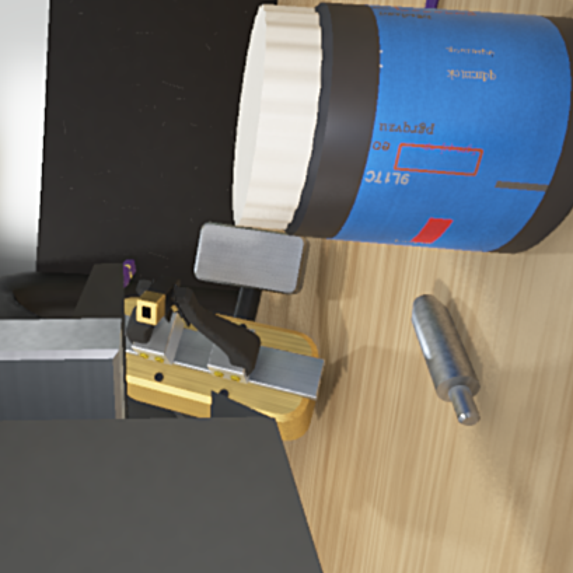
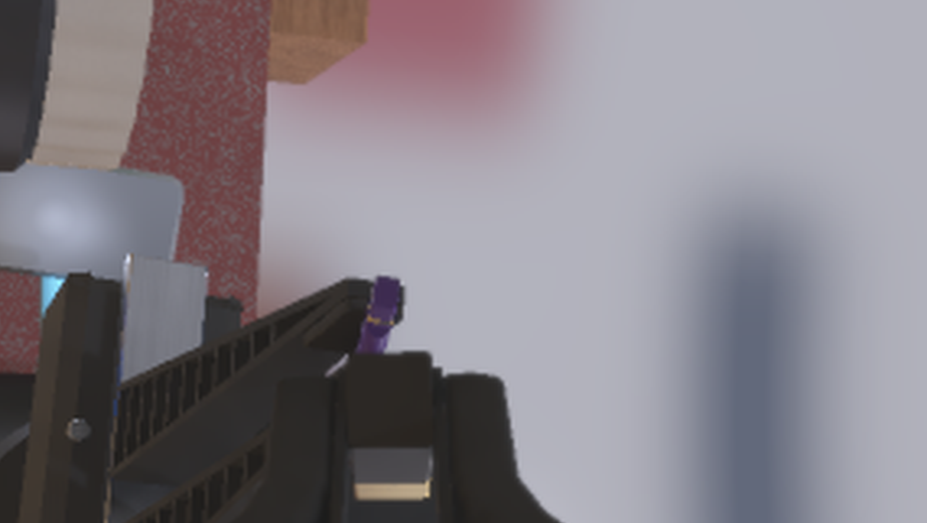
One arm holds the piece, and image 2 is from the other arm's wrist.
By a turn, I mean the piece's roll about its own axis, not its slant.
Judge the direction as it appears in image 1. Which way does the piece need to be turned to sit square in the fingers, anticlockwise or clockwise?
Clockwise
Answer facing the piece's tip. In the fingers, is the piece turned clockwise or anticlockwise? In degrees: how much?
Clockwise, 7.6°
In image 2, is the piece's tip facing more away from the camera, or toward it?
Toward
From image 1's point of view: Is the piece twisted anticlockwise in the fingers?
Yes
